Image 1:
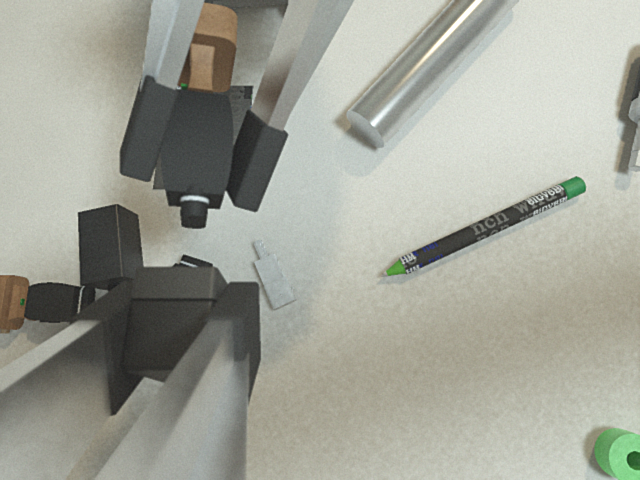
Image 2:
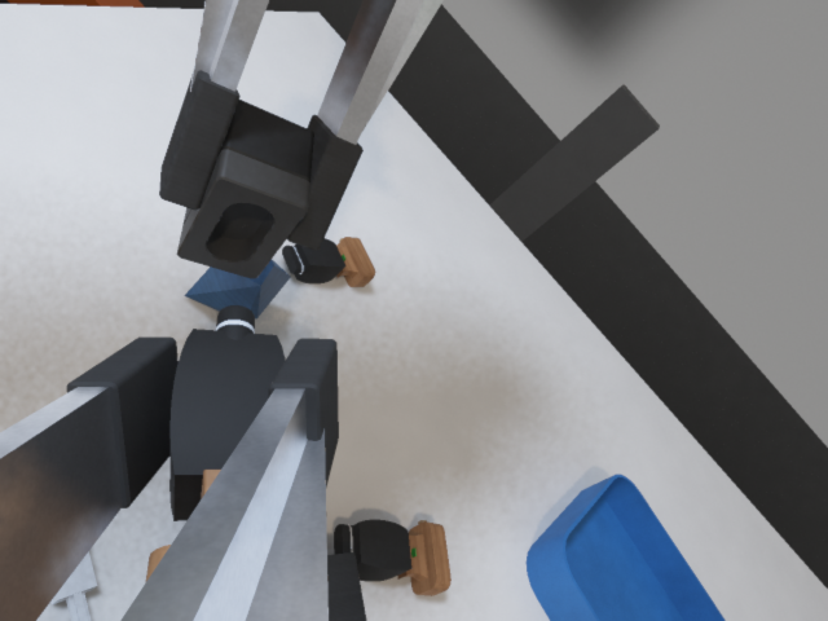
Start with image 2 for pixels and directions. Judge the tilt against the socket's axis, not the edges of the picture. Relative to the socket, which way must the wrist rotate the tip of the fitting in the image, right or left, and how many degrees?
Right, 3 degrees

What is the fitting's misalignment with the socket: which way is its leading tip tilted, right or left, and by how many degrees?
Left, 3 degrees

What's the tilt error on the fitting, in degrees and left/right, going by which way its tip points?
3° left

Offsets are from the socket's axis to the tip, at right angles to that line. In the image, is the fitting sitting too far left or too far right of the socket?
Right

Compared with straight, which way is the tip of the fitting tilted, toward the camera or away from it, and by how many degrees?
Away from the camera, 12°

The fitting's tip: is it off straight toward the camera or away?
Away, by 12°.

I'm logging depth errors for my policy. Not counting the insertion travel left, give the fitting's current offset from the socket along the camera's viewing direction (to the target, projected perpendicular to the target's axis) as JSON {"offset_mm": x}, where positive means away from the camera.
{"offset_mm": 7.1}

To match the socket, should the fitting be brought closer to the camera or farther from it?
Closer

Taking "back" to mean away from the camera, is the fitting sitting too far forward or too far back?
too far back

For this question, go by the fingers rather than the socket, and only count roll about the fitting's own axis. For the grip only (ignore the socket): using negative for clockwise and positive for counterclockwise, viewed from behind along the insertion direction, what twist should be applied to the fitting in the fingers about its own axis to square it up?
16°

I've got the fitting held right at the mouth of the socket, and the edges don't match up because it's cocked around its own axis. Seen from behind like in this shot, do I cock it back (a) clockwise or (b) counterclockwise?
a

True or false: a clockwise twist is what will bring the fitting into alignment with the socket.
True

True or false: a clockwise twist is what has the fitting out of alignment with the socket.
False
